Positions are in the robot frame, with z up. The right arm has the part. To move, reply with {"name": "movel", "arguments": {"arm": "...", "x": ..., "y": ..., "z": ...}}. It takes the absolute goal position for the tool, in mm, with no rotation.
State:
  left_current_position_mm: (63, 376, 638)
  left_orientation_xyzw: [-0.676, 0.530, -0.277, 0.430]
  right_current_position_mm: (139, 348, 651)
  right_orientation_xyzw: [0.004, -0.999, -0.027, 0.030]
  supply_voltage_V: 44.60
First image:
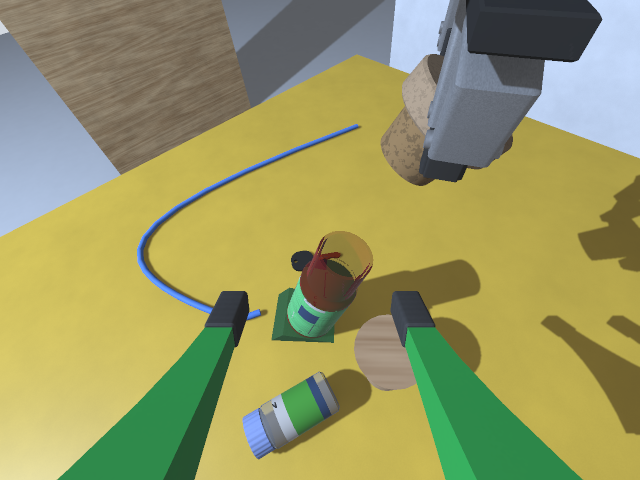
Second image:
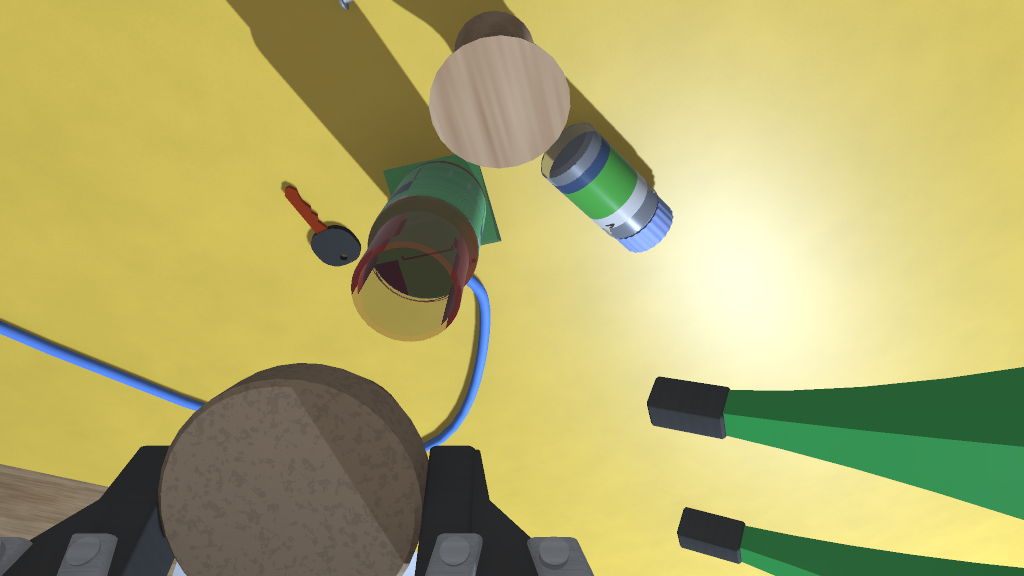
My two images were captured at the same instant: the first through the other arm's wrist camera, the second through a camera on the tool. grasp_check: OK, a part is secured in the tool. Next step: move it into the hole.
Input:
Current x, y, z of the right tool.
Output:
(139, 348, 651)
